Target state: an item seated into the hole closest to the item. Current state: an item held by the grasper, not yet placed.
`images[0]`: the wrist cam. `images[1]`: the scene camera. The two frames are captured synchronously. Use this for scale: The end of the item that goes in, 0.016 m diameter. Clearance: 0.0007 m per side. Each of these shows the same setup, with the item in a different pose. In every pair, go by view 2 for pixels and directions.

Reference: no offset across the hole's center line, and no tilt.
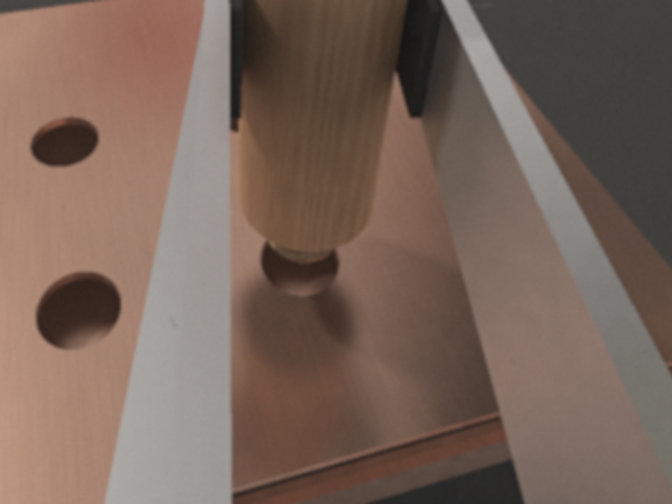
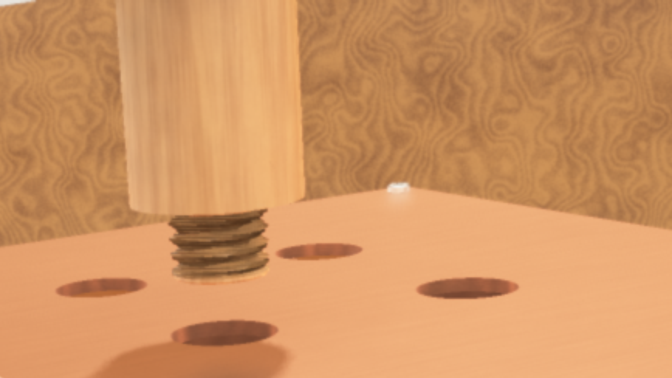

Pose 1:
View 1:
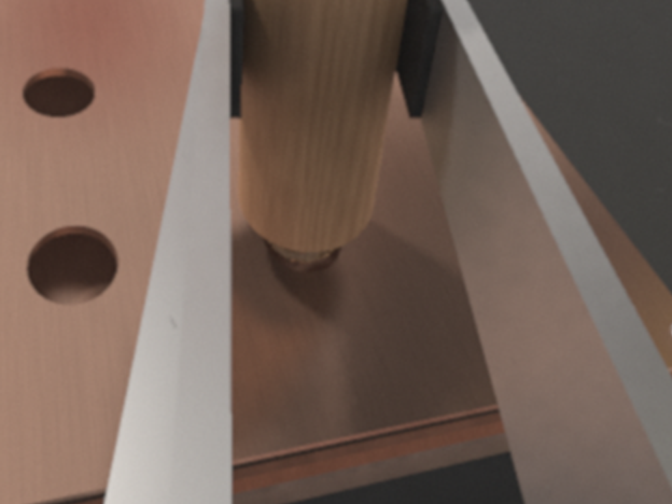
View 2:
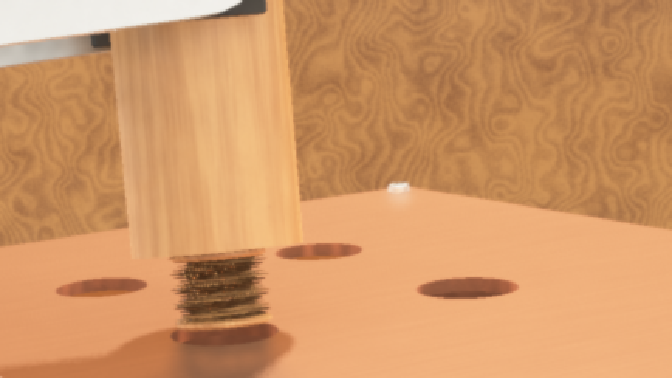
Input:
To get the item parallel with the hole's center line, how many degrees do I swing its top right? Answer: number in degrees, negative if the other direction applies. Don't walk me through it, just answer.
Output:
2
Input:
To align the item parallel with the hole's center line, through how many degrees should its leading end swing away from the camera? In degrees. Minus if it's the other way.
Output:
9

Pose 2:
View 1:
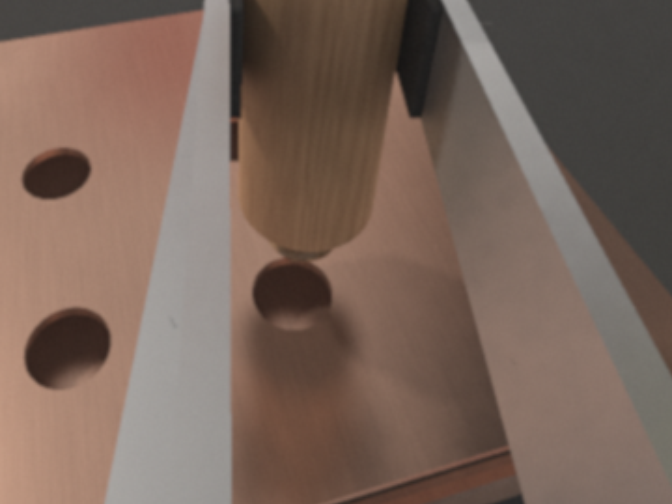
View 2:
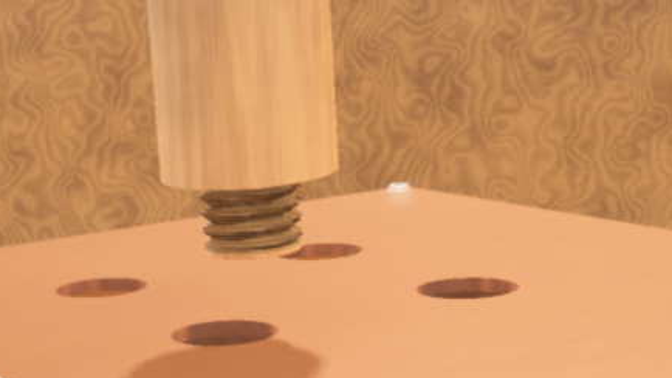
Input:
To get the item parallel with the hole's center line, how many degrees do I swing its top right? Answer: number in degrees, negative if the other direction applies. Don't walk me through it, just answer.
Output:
1
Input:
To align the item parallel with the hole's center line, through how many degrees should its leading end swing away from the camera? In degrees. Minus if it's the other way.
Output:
-1
